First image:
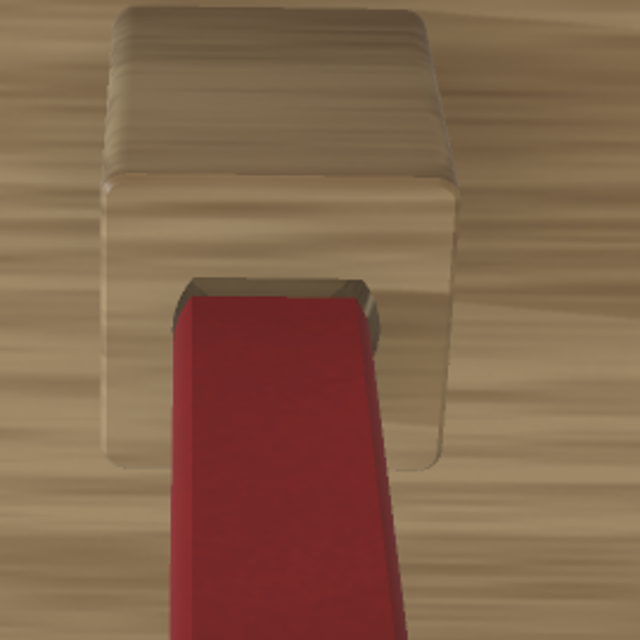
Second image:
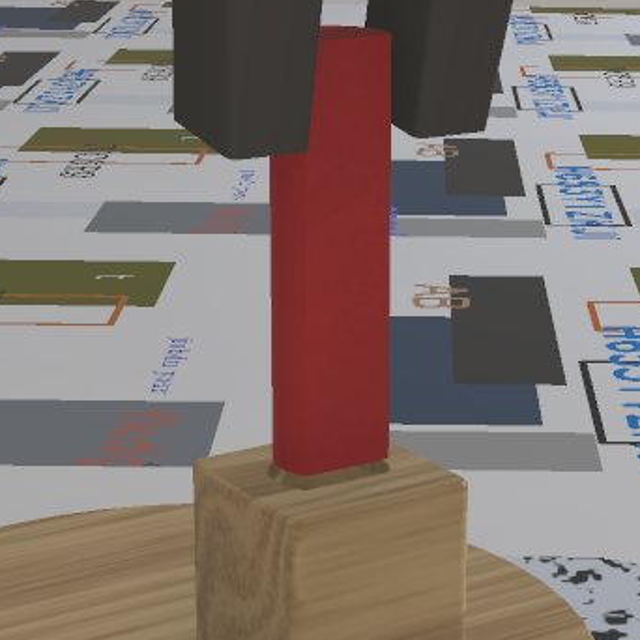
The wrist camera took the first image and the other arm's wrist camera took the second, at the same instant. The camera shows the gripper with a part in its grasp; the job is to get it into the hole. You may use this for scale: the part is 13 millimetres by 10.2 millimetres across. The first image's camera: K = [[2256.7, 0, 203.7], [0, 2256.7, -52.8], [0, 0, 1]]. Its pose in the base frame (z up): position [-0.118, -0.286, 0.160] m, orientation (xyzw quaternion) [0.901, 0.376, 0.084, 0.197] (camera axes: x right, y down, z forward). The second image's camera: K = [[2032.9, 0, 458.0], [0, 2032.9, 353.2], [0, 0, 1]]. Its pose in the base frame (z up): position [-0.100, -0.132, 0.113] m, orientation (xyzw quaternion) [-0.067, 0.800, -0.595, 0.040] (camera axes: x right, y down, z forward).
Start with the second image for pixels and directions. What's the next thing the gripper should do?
It's lined up and straight, so push it straight in.
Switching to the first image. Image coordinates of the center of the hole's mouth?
(276, 330)
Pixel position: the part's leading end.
(272, 344)
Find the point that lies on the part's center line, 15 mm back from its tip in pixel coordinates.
(280, 489)
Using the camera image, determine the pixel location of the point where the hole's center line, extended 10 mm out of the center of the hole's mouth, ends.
(281, 422)
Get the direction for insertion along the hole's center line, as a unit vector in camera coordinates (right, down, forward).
[0.00, -0.42, 0.91]
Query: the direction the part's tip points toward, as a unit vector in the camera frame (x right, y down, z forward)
[0.00, -0.42, 0.91]
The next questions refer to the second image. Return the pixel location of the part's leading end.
(330, 457)
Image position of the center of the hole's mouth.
(329, 470)
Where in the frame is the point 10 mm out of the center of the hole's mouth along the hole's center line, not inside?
(328, 385)
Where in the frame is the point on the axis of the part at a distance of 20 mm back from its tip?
(330, 285)
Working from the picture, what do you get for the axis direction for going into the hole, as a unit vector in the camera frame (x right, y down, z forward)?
[-0.02, 0.96, 0.29]
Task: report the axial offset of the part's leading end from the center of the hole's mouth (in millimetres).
1 mm
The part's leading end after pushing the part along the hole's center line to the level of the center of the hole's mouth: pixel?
(330, 469)
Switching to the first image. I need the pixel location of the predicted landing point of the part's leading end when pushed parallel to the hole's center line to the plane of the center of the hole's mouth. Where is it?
(271, 332)
